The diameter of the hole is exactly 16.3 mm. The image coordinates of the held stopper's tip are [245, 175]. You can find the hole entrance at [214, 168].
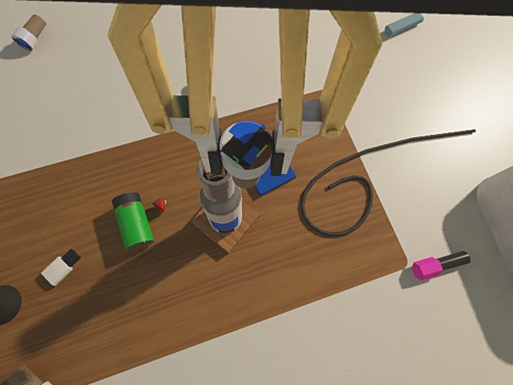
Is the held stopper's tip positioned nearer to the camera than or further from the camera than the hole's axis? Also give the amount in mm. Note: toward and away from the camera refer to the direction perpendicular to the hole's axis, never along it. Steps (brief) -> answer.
Leading end at [245, 175], hole at [214, 168]
Gap along the axis ≈ 23.0 mm
Pushed straight in, it lands at [245, 188]
Its miss has a component of 23.4 px nearer to the camera
Scale that way ≈ 1.59 px/mm
Offset = 23.4 / 1.59 = 14.7 mm
Answer: nearer, 14.7 mm

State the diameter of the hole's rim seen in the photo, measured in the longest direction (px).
27 px

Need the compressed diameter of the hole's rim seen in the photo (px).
25 px

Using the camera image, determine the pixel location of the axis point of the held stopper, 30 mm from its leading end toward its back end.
[246, 150]

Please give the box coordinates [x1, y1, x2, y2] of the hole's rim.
[200, 156, 228, 181]

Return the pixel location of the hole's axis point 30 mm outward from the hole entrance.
[209, 147]

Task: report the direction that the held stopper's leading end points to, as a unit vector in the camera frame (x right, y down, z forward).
[-0.04, 0.30, 0.95]

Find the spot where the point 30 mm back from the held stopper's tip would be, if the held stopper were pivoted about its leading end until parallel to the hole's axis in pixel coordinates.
[246, 150]
